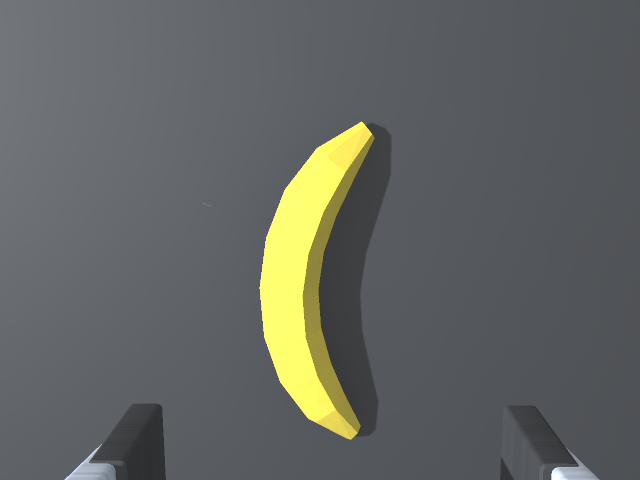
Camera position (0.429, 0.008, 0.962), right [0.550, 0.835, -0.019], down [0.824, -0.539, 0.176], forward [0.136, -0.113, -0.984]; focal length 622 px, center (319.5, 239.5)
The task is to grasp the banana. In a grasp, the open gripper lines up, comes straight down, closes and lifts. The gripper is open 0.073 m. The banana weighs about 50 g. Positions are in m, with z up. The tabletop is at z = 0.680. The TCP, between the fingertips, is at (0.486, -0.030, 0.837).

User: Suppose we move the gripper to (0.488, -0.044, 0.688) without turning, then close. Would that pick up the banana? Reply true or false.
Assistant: true

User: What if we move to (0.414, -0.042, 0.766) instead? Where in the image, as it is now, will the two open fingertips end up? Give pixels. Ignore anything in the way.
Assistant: (60, 177) and (291, 177)

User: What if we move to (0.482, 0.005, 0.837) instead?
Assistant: (286, 350) and (635, 351)

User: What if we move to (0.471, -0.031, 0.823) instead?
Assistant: (139, 372) and (448, 373)
